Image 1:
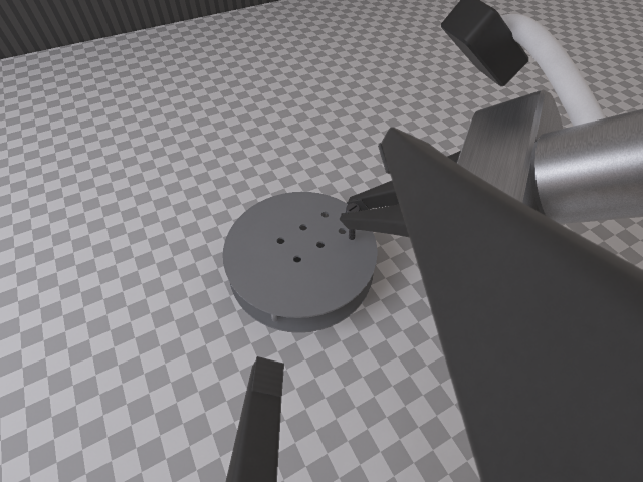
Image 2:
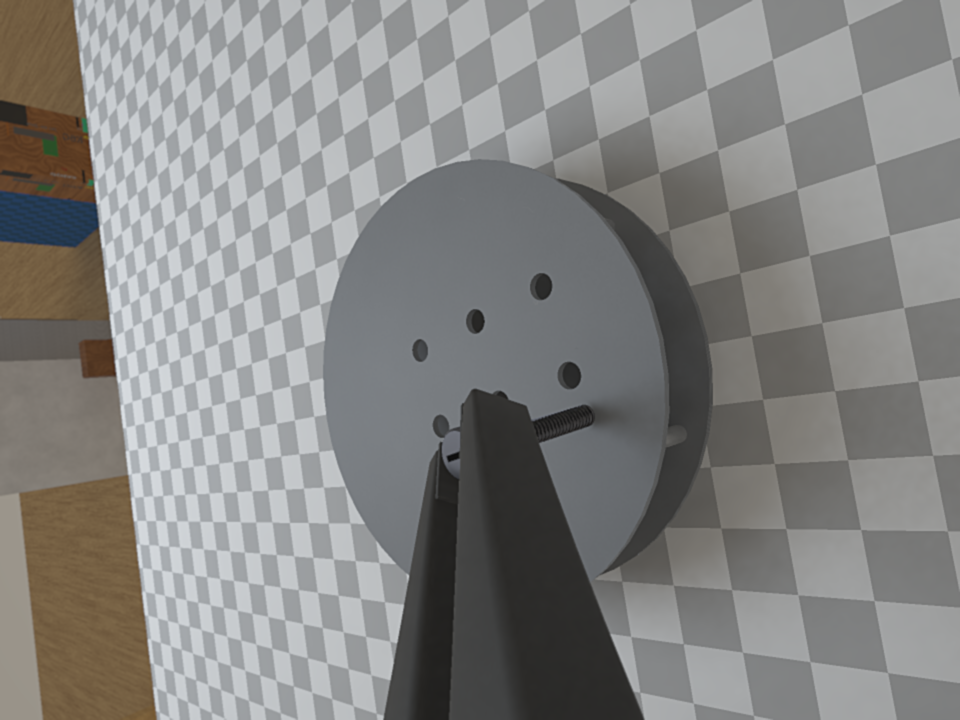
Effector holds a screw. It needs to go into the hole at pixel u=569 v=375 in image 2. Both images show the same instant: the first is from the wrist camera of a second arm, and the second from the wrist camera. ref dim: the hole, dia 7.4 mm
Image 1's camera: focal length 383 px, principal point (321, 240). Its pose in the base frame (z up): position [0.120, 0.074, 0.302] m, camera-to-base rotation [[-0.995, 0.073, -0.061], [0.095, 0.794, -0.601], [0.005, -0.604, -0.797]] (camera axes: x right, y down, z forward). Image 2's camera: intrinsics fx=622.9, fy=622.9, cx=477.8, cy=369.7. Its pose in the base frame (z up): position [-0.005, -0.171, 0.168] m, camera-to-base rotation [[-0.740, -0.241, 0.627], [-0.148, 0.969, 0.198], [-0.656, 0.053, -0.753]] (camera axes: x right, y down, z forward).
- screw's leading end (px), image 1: (351, 237)
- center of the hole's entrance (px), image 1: (342, 230)
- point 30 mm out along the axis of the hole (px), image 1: (343, 208)
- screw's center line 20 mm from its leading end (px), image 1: (352, 225)
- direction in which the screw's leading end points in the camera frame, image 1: [0.04, 0.52, 0.85]
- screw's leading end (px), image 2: (585, 415)
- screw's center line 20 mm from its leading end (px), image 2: (535, 431)
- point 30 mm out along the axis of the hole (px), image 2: (496, 383)
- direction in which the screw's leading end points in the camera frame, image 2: [0.71, -0.13, 0.69]
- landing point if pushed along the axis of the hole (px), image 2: (586, 415)
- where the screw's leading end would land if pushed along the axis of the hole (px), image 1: (351, 237)
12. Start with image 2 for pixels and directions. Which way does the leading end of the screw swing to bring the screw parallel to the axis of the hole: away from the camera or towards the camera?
away
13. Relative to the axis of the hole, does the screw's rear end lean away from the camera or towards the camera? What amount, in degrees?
5.3 degrees away
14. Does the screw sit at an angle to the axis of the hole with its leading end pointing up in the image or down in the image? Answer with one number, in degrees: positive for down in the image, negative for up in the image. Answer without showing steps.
-3.9
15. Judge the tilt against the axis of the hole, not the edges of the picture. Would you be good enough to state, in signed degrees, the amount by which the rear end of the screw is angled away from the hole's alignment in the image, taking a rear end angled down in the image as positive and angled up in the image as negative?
+3.9°
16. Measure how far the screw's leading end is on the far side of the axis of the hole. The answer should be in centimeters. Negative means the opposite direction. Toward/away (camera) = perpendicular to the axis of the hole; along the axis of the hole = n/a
-0.33
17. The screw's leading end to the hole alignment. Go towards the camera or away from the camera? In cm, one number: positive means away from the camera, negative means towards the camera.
0.33
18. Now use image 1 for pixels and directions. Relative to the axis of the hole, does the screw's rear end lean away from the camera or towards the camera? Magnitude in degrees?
6.2 degrees towards
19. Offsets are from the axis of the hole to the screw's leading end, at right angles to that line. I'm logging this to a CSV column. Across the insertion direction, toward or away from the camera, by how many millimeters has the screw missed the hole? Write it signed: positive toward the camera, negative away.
6.9
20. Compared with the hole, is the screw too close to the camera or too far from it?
Too close
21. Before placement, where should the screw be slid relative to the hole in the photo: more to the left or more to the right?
It should be slid more to the left.
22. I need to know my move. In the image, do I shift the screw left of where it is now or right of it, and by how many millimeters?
Left of it, 8.9 mm
